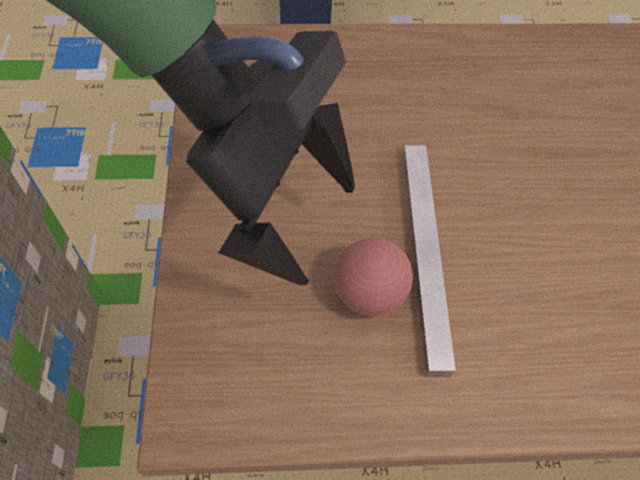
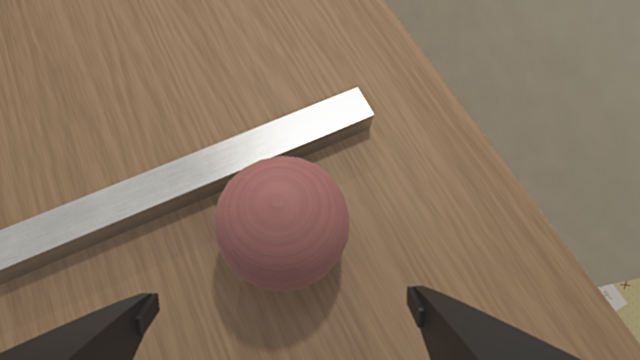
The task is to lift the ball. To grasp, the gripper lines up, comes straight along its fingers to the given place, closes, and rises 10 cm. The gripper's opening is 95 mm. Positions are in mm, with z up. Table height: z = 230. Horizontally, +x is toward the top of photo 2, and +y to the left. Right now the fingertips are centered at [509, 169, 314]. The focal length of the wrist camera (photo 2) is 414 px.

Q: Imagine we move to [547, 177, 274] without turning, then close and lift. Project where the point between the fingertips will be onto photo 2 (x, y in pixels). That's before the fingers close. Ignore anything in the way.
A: [275, 229]

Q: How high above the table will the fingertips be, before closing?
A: 44 mm

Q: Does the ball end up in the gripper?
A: Yes.
